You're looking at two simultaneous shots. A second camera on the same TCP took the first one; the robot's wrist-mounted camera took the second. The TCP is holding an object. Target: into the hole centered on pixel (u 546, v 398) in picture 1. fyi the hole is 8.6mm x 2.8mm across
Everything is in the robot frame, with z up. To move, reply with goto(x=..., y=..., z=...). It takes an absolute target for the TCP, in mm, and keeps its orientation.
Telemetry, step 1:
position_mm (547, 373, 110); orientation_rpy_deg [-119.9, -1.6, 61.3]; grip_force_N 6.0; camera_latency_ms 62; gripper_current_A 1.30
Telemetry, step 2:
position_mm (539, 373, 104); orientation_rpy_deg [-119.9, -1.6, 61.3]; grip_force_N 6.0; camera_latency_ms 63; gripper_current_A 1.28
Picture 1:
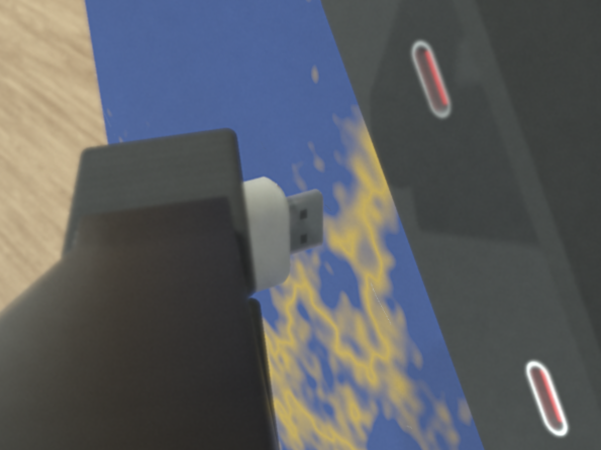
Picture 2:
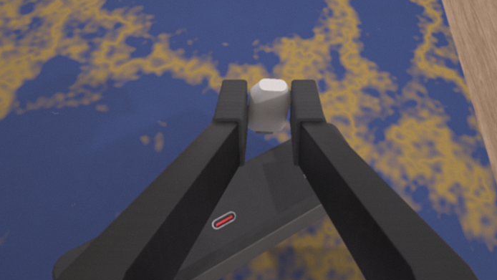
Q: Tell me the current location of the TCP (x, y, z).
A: (539, 373, 104)
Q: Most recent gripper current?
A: 1.28 A
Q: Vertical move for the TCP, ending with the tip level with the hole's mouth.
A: goto(x=539, y=373, z=96)
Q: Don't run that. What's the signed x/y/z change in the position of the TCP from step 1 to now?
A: (-8, 0, -6)
